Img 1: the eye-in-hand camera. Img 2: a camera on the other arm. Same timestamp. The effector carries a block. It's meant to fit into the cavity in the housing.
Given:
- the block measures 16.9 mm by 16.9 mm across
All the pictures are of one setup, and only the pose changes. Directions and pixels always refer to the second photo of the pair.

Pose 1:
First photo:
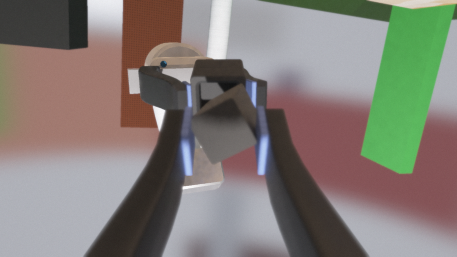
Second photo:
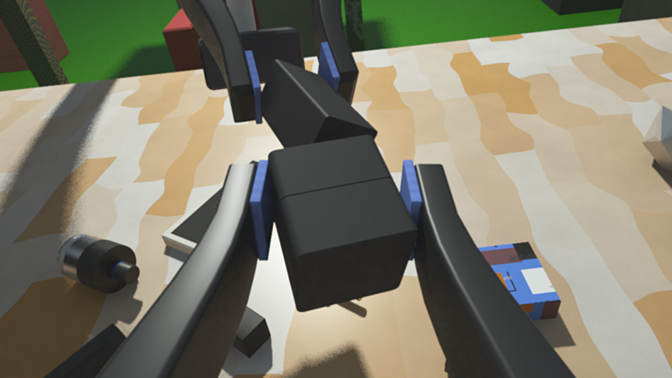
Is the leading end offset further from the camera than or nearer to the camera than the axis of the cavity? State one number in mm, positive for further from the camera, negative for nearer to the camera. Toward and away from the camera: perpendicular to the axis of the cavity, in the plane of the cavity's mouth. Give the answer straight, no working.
1.8
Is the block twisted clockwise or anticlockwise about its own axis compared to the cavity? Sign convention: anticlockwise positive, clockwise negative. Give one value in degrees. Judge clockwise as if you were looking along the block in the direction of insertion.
30
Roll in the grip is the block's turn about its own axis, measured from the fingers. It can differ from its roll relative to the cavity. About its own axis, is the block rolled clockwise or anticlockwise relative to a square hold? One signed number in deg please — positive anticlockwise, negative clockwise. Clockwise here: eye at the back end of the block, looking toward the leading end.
29
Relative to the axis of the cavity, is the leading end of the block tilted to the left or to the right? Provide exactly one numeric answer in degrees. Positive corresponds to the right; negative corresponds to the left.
11
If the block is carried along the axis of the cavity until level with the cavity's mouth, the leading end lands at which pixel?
[347, 171]

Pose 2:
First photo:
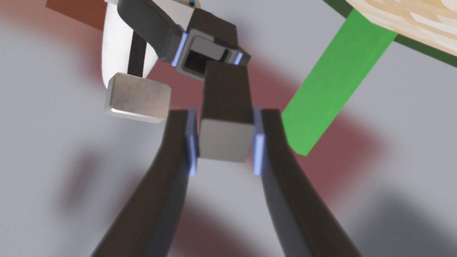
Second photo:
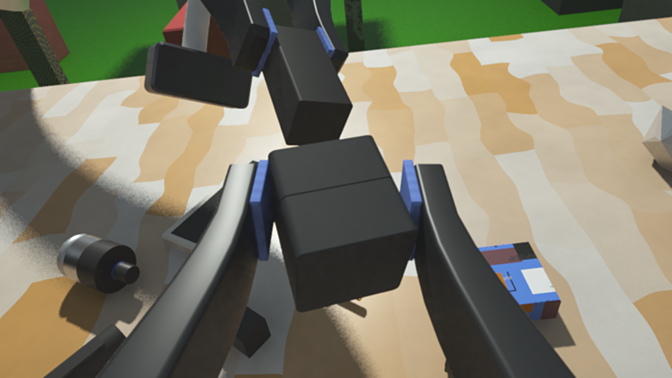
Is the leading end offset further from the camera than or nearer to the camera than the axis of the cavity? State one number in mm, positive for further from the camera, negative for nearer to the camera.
7.9
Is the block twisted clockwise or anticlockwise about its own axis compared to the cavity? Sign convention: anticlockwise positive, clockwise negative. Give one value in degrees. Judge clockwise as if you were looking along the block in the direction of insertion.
15
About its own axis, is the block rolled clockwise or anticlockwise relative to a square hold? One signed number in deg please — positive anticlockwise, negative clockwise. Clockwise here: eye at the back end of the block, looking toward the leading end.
-10
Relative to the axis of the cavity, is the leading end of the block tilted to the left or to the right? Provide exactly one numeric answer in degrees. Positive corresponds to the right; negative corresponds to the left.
1
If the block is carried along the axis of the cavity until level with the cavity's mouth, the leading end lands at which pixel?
[343, 188]

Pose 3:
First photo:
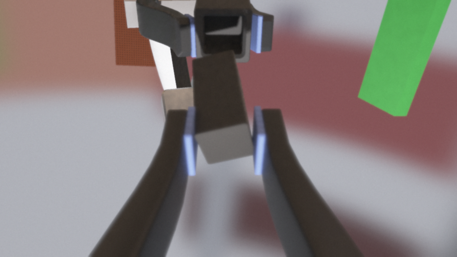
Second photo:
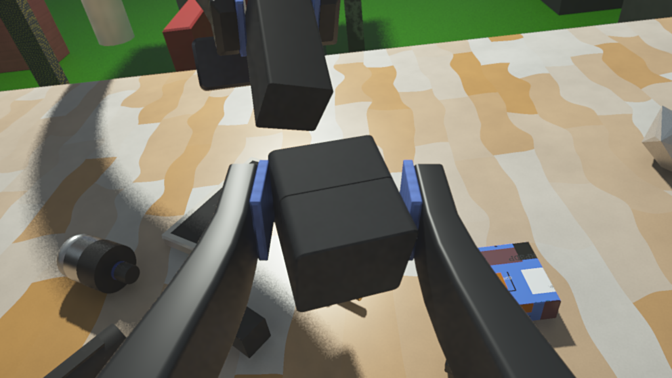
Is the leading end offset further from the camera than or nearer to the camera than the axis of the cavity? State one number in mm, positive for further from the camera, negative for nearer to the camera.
-7.4
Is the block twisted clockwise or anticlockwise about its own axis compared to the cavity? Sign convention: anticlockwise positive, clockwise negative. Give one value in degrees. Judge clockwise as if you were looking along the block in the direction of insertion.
14
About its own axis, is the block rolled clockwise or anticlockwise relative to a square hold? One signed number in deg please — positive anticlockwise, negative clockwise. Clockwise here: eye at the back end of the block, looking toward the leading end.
13
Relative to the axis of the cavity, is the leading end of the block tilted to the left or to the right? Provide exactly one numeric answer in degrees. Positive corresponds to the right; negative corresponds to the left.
-7
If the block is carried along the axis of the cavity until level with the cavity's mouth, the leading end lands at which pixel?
[311, 159]

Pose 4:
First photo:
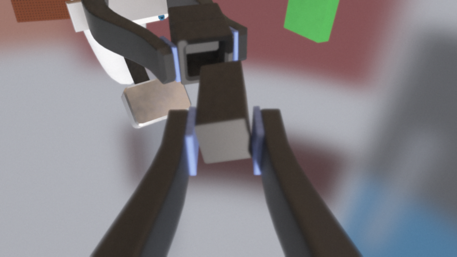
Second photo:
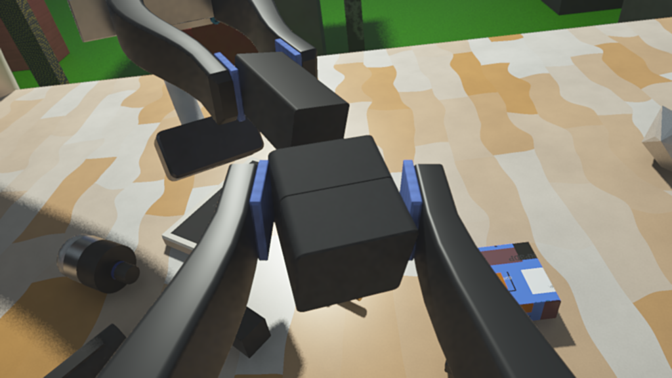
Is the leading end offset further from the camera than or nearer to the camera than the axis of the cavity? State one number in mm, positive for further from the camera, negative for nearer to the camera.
1.8
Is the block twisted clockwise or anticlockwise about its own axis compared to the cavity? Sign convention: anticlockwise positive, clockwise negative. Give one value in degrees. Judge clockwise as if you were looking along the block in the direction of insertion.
11
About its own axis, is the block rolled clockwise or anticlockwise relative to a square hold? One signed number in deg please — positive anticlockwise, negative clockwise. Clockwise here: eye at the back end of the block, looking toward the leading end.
10
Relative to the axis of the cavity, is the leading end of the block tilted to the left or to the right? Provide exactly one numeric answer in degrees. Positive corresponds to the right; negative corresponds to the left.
17
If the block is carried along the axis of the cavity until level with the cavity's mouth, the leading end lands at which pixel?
[335, 176]

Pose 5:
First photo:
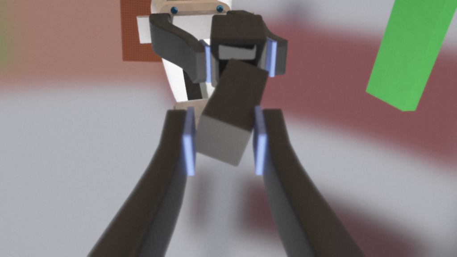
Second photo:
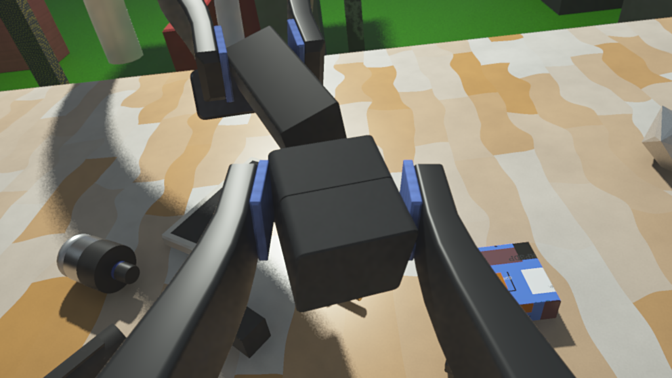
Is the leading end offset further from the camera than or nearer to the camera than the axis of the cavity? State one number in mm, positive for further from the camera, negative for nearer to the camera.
-0.4
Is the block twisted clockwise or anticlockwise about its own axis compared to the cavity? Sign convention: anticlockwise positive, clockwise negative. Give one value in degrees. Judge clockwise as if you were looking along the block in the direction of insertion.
-15
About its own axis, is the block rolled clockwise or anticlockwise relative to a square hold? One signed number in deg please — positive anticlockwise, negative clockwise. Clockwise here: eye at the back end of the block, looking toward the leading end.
-15
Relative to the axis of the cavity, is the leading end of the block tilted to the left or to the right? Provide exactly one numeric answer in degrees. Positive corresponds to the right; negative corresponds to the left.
14
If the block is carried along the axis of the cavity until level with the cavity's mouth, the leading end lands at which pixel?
[329, 172]

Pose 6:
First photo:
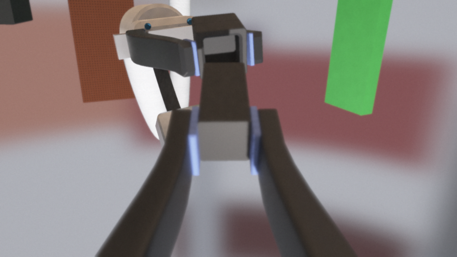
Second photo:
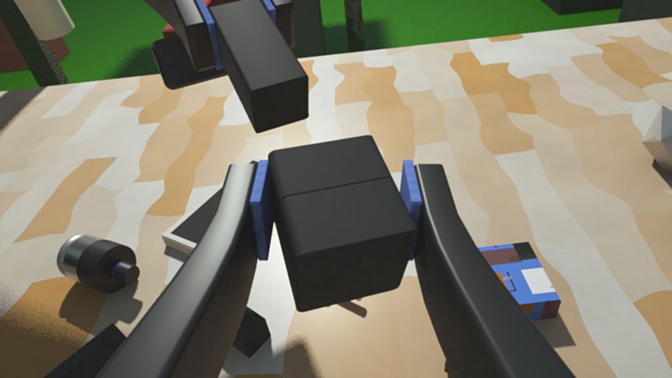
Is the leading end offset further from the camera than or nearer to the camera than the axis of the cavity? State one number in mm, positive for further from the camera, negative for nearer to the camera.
-0.9
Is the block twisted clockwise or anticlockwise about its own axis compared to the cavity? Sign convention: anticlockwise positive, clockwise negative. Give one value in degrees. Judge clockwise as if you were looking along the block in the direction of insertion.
-2
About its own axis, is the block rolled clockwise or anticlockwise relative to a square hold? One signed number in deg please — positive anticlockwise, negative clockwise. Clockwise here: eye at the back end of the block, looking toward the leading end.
0
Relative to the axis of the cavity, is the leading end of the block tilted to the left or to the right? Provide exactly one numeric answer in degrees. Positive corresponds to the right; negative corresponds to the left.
8
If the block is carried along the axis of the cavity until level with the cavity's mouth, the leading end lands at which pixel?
[305, 179]
